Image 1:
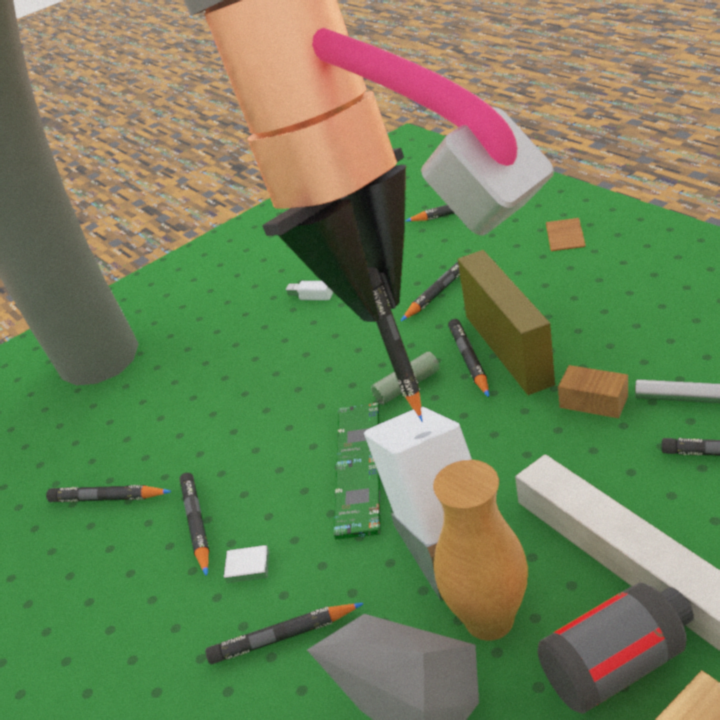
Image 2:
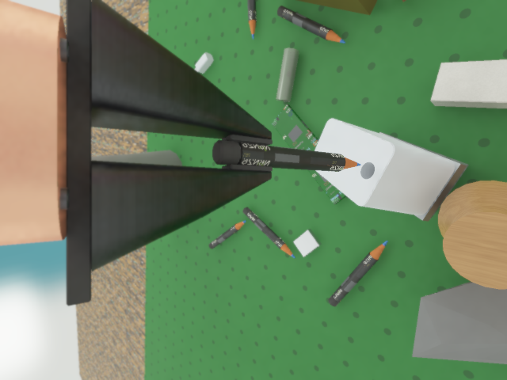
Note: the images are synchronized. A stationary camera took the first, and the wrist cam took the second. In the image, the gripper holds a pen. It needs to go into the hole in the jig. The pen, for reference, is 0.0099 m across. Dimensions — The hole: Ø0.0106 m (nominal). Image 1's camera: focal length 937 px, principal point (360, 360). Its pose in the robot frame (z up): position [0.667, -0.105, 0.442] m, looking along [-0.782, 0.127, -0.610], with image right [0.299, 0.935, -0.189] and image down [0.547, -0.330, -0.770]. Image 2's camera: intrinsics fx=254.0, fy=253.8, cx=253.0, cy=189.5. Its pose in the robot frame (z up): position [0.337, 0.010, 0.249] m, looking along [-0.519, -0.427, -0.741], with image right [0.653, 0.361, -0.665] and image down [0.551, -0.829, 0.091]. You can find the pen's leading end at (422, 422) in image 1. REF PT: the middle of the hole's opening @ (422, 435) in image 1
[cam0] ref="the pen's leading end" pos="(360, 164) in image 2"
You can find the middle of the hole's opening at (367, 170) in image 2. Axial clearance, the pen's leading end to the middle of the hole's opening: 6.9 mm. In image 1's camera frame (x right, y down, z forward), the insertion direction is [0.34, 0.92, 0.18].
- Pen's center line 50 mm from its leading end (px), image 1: (393, 343)
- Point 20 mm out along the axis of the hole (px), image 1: (410, 402)
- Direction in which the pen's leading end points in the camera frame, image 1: [0.33, 0.86, 0.38]
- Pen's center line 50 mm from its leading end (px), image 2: (297, 159)
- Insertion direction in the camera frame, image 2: [0.91, 0.15, 0.39]
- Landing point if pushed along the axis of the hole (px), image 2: (368, 166)
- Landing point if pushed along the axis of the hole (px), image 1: (426, 433)
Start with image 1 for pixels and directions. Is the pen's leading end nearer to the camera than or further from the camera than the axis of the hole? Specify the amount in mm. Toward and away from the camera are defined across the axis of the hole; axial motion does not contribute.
Further, 1.1 mm
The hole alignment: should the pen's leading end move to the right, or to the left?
Left
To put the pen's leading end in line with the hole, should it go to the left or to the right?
Left
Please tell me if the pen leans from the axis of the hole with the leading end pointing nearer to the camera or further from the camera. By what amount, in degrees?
Further, 12 degrees
